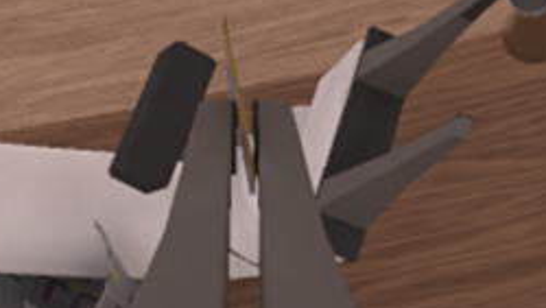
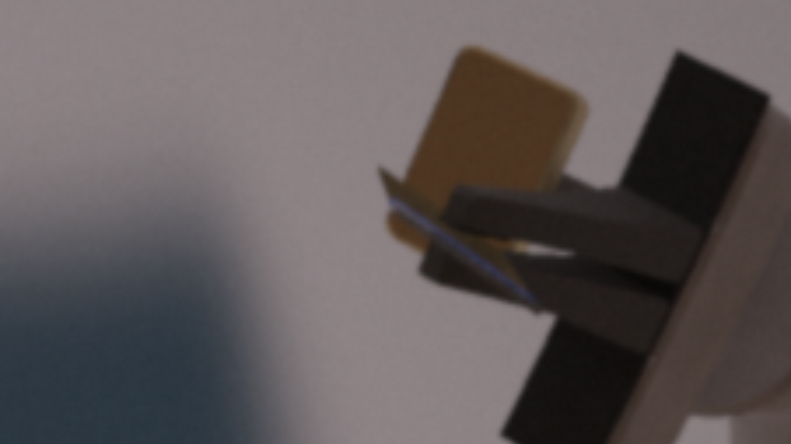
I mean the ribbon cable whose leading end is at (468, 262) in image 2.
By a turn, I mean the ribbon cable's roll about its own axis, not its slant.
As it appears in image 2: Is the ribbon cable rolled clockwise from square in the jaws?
Yes
